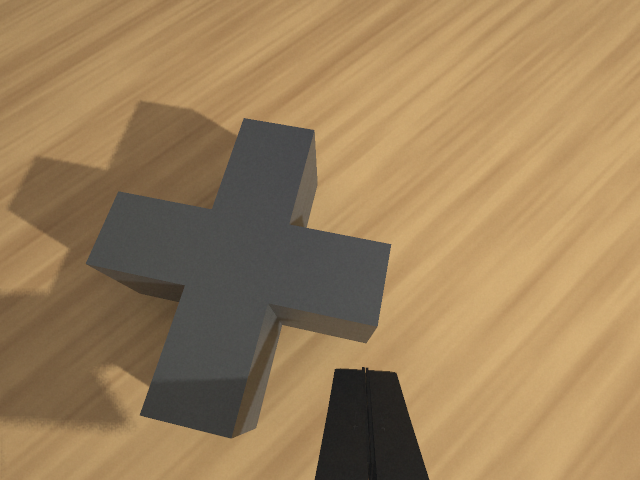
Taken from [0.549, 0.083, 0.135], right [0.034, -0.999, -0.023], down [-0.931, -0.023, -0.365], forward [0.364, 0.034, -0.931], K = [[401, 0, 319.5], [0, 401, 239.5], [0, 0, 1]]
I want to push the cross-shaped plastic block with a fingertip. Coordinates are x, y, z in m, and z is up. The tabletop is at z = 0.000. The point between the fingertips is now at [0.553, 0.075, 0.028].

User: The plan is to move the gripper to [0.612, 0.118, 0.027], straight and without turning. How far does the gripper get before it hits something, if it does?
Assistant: About 0.015 m

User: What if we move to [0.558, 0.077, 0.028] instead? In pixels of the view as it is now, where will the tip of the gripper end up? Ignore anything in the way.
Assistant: [355, 360]

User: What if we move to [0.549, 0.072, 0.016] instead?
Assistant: [372, 401]

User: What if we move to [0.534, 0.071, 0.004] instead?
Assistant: [370, 453]

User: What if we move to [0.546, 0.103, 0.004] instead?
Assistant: [264, 404]

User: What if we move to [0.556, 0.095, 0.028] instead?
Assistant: [286, 365]
